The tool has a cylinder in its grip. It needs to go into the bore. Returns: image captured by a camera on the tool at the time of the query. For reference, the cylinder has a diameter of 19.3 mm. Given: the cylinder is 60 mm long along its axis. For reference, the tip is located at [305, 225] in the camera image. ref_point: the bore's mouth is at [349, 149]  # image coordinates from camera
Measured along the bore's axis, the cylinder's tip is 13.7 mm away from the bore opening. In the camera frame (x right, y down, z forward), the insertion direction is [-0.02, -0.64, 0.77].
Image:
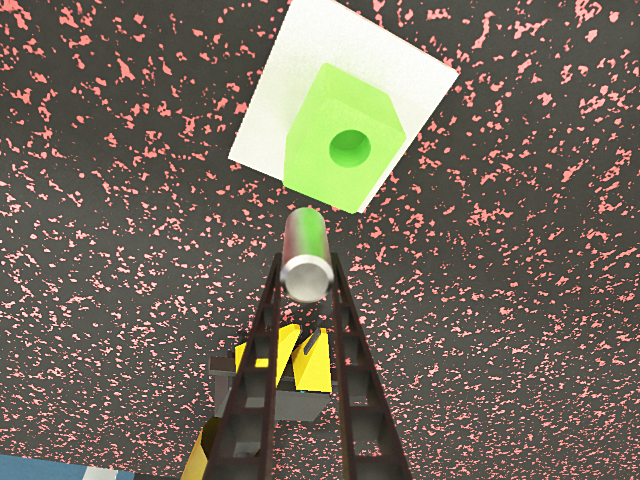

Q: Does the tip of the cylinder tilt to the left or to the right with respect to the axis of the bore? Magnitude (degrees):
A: 2 degrees left
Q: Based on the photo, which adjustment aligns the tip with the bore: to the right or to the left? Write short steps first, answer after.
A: Tip at [305, 225], bore at [349, 149]
Gap along the axis ≈ 13.7 mm
Pushed straight in, it lands at [305, 208]
Its miss has a component of 48.8 px to the left
Scale that way ≈ 2.06 px/mm
Offset = 48.8 / 2.06 = 23.7 mm
Answer: right
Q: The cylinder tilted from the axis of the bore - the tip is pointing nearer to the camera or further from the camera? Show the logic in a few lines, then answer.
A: Tip at [305, 225]
50 mm back along its center line: [306, 270]
If it were straight, that would be at [305, 302]
The difference has a component of 27.4 px nearer to the camera
At about 1.83 px/mm, that's 27.4 / 1.83 = 15.0 mm
Its rear end leans asin(15.0 / 50) = 17° that way, so its tip points further from the camera
Answer: further
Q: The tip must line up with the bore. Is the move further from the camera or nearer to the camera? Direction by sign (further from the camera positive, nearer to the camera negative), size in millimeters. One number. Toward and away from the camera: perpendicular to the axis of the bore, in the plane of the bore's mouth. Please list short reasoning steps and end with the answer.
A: Tip at [305, 225], bore at [349, 149]
Gap along the axis ≈ 13.7 mm
Pushed straight in, it lands at [305, 208]
Its miss has a component of 55.5 px further from the camera
Scale that way ≈ 1.77 px/mm
Offset = 55.5 / 1.77 = 31.4 mm
Answer: -31.4
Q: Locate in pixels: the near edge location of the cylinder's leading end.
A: [303, 210]
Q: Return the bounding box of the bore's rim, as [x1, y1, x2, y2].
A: [328, 129, 370, 167]
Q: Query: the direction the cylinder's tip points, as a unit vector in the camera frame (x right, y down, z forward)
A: [-0.03, -0.37, 0.93]
